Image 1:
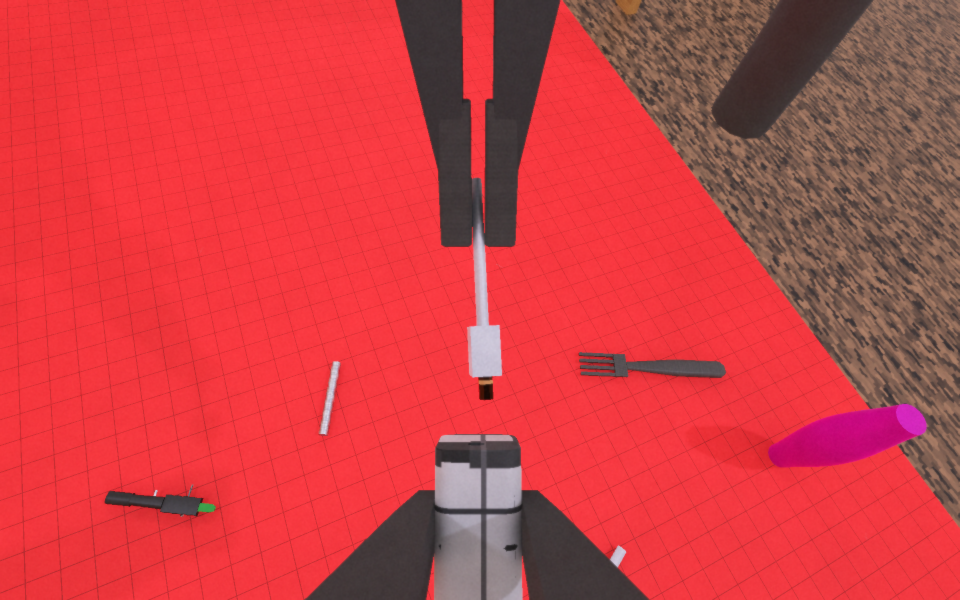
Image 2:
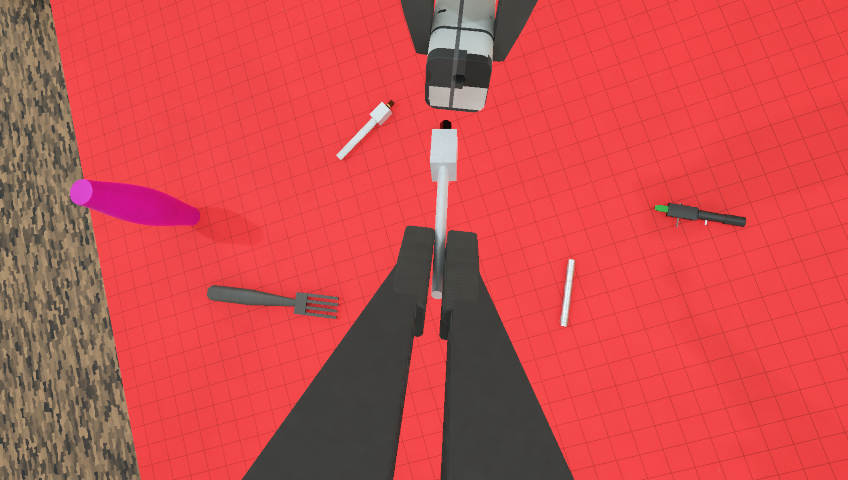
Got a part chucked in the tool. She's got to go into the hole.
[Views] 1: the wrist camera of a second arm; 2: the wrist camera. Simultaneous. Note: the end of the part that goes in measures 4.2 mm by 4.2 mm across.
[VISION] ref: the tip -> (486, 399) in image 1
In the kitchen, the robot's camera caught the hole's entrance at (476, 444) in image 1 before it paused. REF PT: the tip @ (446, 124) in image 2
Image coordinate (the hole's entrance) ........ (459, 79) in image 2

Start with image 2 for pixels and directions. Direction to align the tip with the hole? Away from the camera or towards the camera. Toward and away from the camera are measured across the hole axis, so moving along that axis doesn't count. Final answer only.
Towards

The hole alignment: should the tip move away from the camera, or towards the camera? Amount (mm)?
Towards, 11.5 mm

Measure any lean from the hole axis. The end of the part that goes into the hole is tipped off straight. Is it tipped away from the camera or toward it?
away

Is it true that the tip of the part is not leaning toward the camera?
Yes

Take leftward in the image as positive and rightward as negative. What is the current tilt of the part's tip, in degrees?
3°
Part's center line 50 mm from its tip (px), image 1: (478, 236)
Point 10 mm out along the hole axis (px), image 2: (456, 99)
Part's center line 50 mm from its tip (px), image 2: (439, 242)
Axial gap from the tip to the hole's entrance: 11.1 mm
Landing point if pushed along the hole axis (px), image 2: (448, 101)
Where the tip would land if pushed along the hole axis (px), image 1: (486, 436)

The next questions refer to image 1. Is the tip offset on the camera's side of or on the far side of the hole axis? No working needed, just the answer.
Far side

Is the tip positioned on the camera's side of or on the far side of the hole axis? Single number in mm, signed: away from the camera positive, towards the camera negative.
11.5
